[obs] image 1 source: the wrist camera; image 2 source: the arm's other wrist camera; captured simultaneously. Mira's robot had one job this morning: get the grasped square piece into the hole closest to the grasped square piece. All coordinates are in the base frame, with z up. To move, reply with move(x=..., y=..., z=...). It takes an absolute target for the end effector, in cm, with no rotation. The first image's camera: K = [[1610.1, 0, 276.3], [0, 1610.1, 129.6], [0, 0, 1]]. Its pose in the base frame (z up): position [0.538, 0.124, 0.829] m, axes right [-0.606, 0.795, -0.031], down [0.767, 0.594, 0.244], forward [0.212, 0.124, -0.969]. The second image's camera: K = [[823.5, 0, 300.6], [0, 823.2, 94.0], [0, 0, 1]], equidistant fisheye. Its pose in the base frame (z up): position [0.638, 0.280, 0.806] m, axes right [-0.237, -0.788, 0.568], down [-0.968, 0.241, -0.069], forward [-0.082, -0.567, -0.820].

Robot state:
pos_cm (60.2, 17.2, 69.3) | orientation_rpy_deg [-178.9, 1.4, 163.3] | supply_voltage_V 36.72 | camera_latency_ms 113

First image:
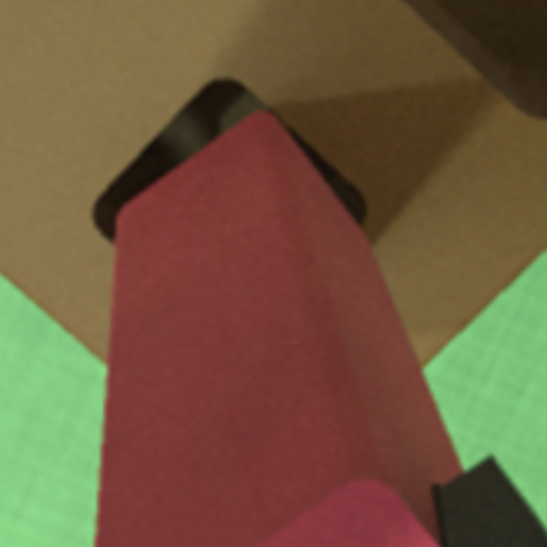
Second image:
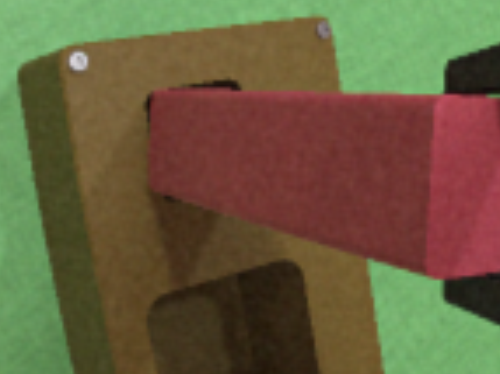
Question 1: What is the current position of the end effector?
(60.2, 17.2, 69.3)

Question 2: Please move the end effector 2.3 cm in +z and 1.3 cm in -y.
move(x=60.2, y=15.9, z=71.6)
